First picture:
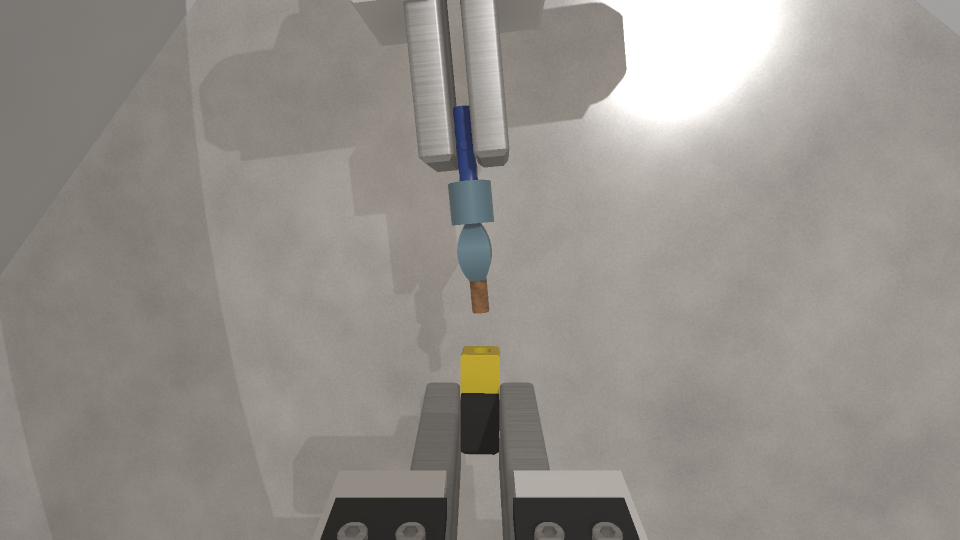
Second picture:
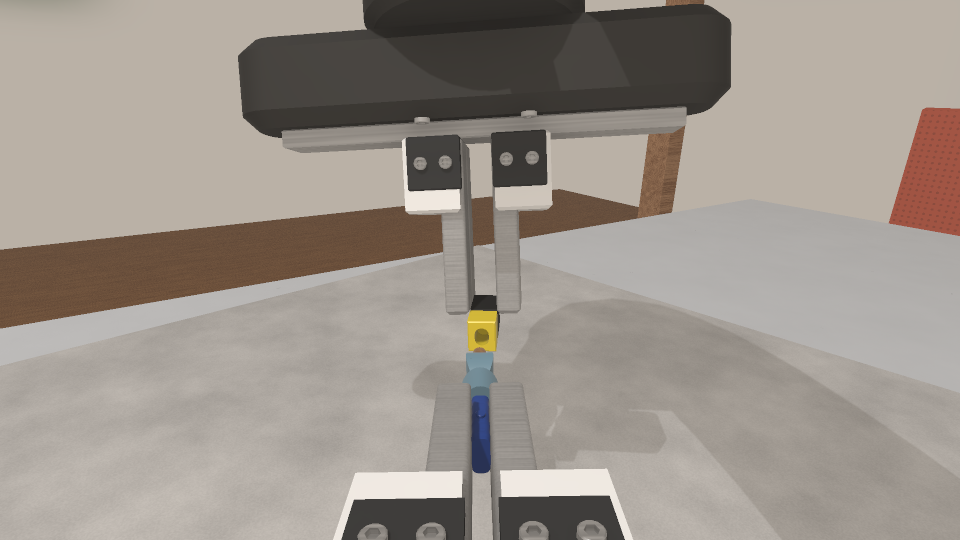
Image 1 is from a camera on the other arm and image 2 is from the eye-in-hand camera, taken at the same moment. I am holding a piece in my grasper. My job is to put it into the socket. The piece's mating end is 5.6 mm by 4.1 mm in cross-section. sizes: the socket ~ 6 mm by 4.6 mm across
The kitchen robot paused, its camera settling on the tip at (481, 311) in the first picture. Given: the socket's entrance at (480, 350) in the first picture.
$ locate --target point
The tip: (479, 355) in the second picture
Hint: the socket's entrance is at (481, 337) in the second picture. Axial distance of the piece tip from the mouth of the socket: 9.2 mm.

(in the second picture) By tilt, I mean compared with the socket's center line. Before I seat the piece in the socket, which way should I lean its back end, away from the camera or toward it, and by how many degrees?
Away from the camera, by 3 degrees.
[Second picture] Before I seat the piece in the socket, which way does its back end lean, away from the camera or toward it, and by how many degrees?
Toward the camera, by 3 degrees.
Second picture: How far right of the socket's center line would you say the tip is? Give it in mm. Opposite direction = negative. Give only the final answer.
0.4
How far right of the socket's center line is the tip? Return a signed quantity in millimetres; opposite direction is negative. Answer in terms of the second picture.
0.4
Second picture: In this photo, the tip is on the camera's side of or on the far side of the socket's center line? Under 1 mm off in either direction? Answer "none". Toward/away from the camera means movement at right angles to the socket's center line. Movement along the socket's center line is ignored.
far side
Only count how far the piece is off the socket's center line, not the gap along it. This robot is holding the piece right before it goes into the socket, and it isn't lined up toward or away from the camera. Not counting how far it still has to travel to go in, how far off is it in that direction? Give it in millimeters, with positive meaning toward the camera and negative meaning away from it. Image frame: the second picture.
-1.5 mm
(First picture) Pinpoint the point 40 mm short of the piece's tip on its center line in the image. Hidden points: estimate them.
(465, 144)
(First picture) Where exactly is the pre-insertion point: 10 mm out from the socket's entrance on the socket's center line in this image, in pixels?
(481, 309)
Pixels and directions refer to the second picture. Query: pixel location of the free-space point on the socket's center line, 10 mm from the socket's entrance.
(478, 351)
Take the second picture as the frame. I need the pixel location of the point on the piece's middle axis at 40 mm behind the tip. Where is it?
(480, 433)
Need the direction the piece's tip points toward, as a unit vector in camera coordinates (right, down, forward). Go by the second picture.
[-0.01, -0.30, 0.96]
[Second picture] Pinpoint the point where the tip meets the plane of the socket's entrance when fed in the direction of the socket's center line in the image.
(482, 341)
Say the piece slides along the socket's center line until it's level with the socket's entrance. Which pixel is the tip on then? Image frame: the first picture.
(480, 348)
